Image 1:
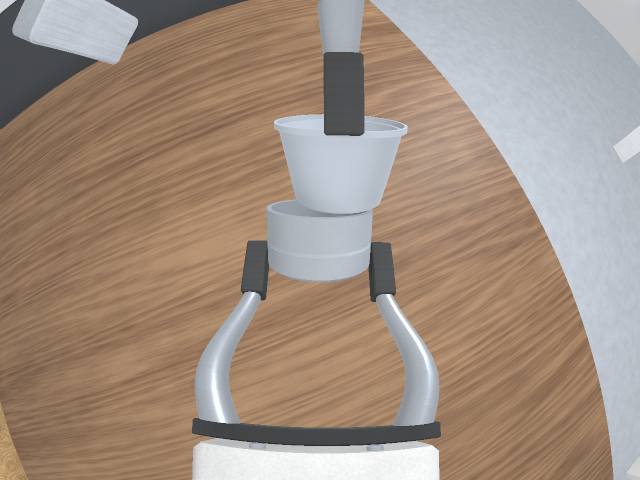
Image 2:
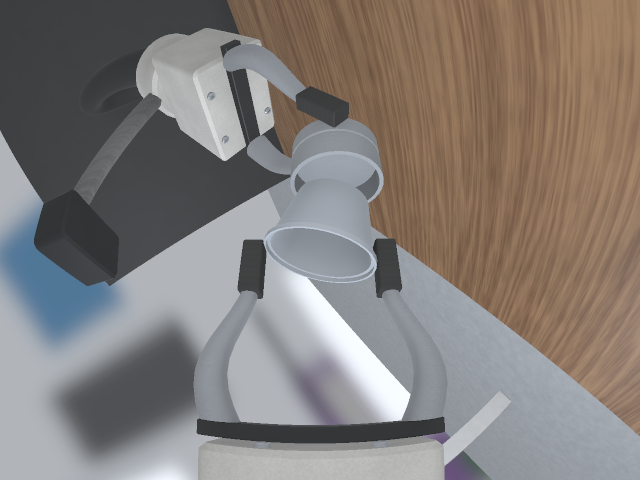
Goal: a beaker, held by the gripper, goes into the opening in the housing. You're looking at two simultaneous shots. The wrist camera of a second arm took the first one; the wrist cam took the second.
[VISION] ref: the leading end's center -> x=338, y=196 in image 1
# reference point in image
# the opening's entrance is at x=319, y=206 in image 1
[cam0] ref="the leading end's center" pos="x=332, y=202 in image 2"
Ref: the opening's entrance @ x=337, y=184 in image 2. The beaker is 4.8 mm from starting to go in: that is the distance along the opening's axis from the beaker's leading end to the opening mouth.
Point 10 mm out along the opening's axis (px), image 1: x=320, y=182
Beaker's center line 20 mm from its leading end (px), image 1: x=340, y=146
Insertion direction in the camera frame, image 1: [-0.02, 0.96, 0.29]
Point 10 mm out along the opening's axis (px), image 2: x=338, y=202
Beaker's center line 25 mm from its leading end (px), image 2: x=321, y=249
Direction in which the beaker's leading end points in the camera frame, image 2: [0.22, -0.85, 0.48]
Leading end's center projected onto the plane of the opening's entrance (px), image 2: x=332, y=194
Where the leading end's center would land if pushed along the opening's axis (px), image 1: x=338, y=208
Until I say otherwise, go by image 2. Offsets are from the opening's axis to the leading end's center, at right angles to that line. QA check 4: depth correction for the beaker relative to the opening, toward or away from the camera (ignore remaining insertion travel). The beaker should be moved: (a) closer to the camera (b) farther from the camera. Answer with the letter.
a
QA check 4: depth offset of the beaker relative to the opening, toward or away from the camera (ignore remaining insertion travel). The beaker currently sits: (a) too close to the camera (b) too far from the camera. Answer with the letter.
b
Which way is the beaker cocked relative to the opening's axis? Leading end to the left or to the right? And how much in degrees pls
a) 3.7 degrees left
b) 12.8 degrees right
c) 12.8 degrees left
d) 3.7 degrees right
b
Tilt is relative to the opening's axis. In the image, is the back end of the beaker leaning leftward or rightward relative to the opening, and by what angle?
Leftward, 12.8°
